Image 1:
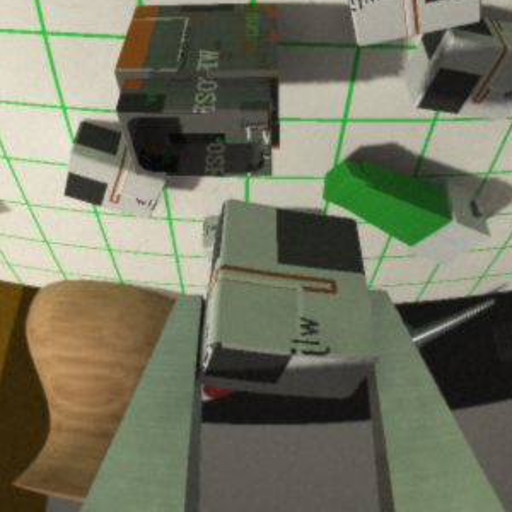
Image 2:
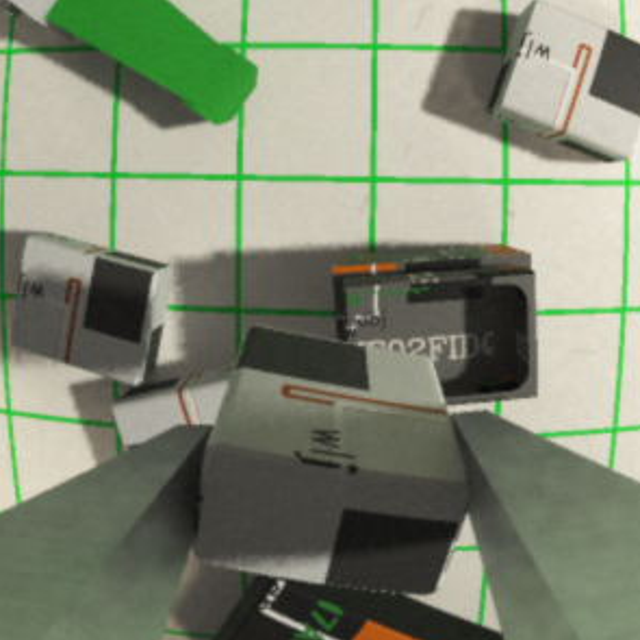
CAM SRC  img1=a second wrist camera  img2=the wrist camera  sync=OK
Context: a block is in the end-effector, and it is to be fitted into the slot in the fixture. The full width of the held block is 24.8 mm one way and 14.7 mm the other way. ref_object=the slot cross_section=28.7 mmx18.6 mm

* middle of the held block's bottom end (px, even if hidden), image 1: (283, 233)
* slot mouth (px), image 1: (196, 146)
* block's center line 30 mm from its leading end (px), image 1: (286, 374)
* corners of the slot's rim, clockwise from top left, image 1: (124, 116), (261, 115), (264, 172), (140, 172)
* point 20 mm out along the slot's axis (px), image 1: (188, 223)
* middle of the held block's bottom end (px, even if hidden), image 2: (331, 389)
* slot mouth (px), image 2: (444, 344)
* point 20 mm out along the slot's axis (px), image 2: (463, 375)
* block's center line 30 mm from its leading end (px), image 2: (328, 529)
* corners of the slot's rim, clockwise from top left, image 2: (354, 294), (526, 281), (529, 389), (360, 404)
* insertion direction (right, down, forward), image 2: [0.00, 0.04, 1.00]
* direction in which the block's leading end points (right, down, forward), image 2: [-0.02, -0.14, 0.99]
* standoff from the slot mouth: 22.4 mm
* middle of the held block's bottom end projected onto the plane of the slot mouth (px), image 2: (335, 352)
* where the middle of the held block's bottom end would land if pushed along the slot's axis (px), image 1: (280, 145)
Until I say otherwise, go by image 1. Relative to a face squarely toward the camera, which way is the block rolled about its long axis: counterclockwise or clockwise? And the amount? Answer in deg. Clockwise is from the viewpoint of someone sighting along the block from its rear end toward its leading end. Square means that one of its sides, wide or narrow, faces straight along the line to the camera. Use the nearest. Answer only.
clockwise, 15 deg
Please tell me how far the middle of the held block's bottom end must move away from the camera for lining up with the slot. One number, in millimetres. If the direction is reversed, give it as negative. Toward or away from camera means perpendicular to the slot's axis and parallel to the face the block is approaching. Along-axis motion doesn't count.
+1.8
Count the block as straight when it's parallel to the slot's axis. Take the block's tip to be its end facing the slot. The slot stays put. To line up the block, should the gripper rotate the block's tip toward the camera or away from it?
Rotate the tip 10° toward the camera.
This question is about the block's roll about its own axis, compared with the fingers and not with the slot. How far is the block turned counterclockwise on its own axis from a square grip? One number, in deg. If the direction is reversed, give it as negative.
-15
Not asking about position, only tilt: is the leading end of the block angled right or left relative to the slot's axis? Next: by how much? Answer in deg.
right, 1 deg
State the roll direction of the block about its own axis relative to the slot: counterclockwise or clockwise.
clockwise
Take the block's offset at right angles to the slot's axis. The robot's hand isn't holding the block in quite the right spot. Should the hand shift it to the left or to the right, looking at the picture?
It should shift it to the left.
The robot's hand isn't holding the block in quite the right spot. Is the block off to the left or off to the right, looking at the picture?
It's off to the right.
